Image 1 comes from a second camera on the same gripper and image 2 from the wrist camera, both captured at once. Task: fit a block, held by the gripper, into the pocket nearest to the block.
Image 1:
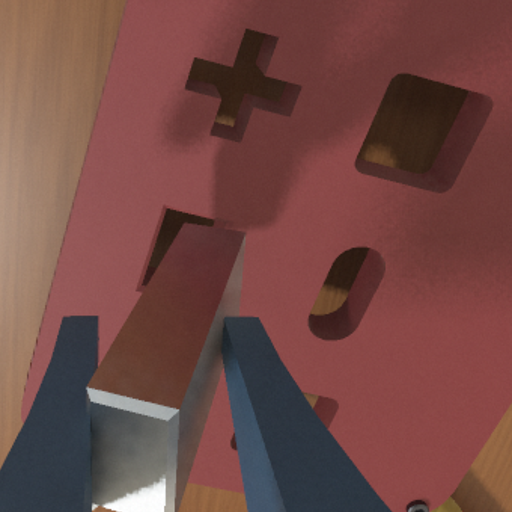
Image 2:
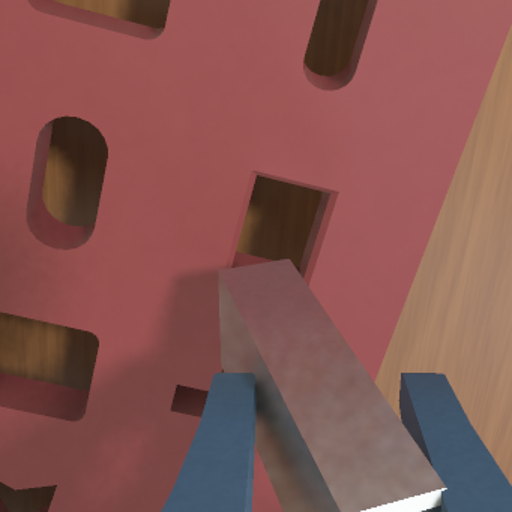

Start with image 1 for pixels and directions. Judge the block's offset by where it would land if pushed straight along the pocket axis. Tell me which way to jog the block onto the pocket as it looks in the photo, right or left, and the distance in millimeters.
Left, 4 millimeters
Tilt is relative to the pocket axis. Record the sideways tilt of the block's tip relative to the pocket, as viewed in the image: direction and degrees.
Right, 18°
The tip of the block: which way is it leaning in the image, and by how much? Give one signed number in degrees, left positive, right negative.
-18°
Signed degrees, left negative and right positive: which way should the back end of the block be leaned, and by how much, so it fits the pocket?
+18°
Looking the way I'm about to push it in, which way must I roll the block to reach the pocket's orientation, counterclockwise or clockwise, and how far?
Clockwise, 15°.
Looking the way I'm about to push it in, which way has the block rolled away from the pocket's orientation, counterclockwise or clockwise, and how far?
Counterclockwise, 15°.
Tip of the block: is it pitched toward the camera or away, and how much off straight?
Away, 7°
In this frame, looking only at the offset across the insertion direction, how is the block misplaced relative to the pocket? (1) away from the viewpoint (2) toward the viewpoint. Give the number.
2
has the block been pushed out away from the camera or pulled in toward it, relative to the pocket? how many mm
pulled in toward the camera, 4 mm
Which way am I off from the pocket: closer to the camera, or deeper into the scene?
Closer to the camera.
